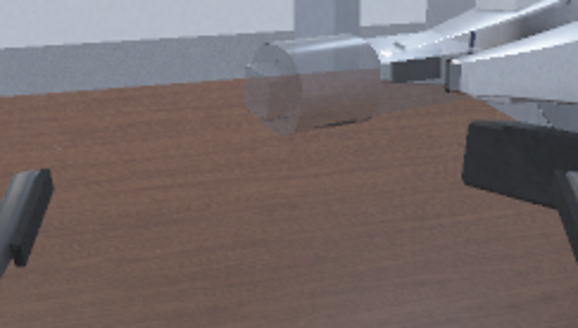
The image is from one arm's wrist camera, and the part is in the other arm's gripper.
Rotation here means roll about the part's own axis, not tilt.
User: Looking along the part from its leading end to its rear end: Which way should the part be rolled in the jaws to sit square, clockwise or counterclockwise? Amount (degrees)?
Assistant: 13° counterclockwise
